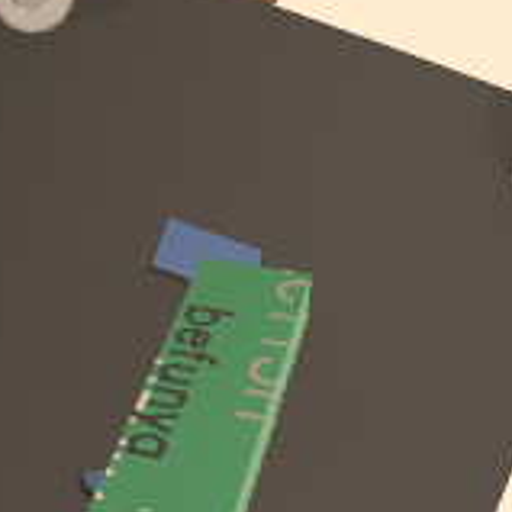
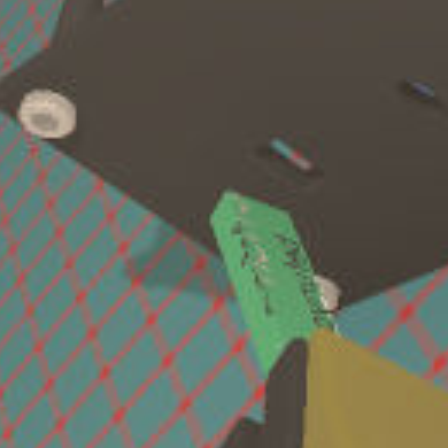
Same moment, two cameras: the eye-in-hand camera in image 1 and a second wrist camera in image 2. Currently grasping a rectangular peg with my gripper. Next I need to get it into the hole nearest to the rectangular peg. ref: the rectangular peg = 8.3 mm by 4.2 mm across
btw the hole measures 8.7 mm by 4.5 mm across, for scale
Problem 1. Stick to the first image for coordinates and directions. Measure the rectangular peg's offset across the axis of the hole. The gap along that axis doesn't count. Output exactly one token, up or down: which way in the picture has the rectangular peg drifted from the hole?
down
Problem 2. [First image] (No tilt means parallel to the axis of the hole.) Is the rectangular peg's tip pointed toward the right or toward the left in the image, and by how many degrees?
Toward the right, 10.3°
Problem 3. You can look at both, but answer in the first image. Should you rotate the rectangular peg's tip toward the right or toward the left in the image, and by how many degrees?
Toward the left, 10.3°
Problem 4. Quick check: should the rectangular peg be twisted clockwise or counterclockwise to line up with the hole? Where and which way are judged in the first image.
clockwise
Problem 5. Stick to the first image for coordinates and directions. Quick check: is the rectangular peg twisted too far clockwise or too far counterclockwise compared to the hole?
counterclockwise
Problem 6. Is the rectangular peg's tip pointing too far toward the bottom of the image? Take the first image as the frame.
No
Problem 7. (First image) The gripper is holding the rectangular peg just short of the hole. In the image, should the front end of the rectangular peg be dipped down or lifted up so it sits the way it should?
down
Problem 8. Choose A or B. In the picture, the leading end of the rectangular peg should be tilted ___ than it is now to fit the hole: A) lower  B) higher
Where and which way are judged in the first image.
A
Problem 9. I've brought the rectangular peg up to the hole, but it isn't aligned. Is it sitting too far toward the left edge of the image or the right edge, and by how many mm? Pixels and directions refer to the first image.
The right edge, 4.3 mm
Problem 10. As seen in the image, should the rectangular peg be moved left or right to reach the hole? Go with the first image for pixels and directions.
Left
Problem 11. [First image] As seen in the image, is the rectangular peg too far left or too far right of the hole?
Too far right
